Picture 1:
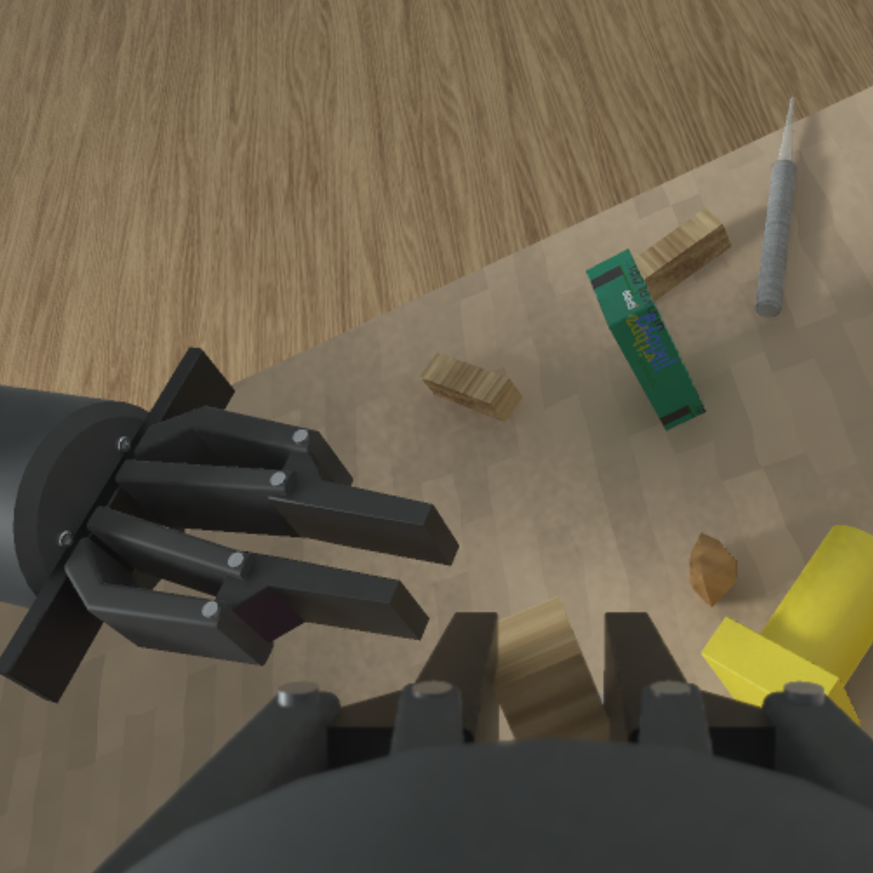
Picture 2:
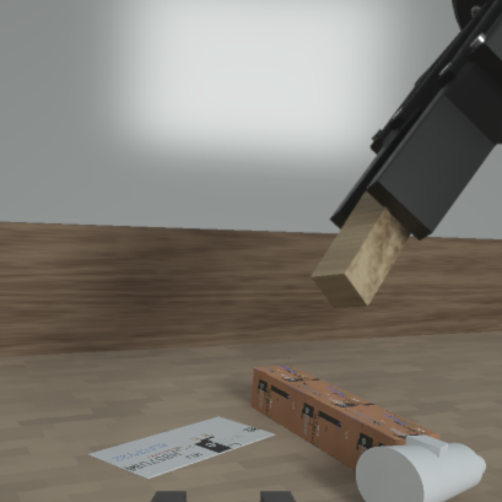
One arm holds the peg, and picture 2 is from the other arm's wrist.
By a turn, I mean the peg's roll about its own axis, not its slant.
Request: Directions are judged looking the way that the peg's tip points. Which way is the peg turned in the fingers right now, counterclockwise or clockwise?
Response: counterclockwise
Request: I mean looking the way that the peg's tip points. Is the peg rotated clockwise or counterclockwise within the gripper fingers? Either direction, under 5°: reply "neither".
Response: counterclockwise
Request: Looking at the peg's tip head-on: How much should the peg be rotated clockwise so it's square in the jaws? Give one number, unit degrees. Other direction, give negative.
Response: -22
